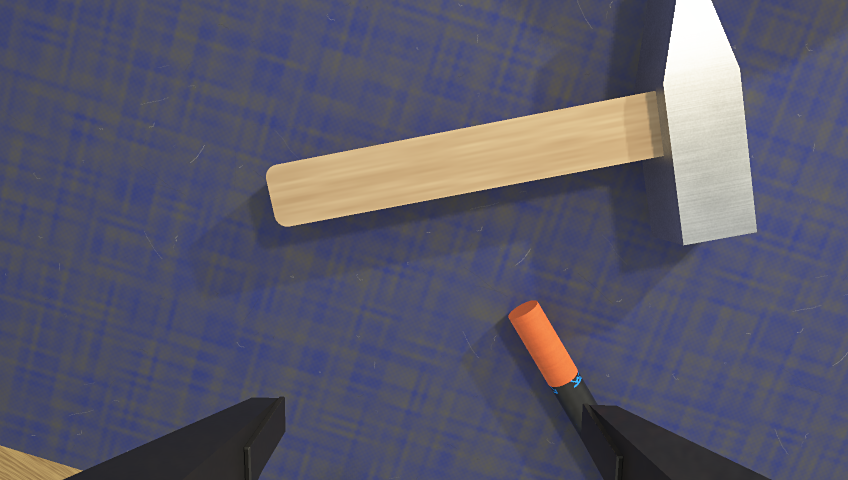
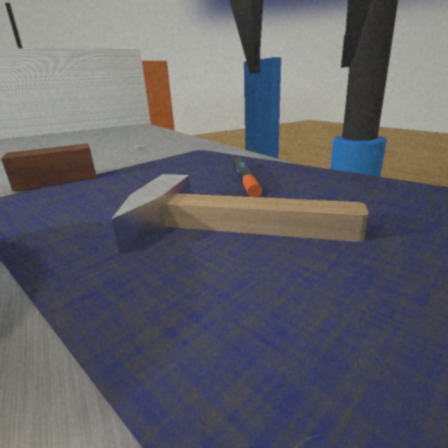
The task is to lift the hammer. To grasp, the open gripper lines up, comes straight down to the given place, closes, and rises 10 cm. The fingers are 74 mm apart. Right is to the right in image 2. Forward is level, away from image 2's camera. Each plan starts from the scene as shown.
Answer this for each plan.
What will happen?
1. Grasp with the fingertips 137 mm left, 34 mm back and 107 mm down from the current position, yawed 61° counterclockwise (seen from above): It slips out of the fingers as they lift.
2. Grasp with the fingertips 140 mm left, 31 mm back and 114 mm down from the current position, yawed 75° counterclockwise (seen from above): A finger hits the hammer on the way in.
